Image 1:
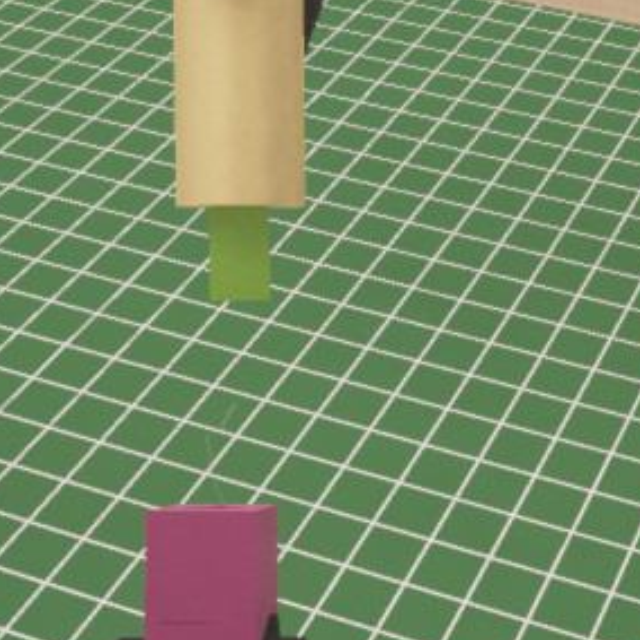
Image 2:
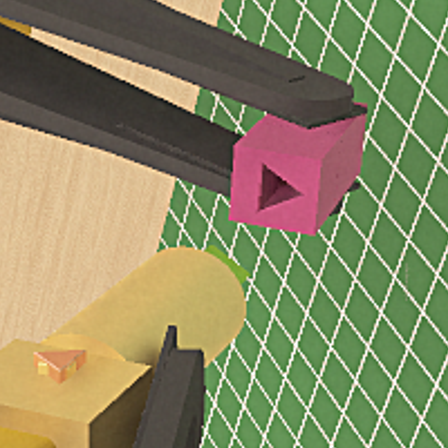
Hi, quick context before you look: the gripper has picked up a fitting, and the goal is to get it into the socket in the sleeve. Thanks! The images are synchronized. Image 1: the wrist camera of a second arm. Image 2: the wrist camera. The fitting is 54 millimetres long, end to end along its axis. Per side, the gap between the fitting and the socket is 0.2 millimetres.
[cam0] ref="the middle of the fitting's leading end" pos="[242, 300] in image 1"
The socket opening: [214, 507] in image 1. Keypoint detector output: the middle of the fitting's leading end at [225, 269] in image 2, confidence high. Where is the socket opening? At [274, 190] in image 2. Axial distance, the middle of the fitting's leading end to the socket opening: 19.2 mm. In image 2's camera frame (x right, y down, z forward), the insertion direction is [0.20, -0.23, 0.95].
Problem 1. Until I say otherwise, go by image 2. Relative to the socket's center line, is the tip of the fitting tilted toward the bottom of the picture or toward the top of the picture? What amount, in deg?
Down, 1°

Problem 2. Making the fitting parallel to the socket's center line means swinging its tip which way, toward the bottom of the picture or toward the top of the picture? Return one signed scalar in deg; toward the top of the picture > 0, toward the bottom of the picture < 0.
1

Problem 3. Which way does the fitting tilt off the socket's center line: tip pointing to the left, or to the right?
Right

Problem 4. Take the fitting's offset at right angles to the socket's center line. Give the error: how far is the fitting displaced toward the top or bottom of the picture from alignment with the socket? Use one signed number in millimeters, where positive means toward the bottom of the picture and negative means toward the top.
+2.4 mm
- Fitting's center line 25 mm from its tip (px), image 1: [239, 31]
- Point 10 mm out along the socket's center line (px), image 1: [215, 399]
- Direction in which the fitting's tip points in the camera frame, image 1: [0.01, 1.00, 0.04]
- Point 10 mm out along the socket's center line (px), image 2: [249, 219]
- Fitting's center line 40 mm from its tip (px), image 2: [33, 436]
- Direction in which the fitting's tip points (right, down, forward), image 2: [0.30, -0.21, 0.93]
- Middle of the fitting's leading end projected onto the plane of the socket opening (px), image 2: [275, 209]
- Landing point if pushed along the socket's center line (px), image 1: [241, 507]

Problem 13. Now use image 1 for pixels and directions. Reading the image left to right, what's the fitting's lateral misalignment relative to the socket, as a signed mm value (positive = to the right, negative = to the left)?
+2.4 mm

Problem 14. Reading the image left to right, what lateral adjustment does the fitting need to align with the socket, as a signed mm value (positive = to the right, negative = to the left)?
-2.4 mm
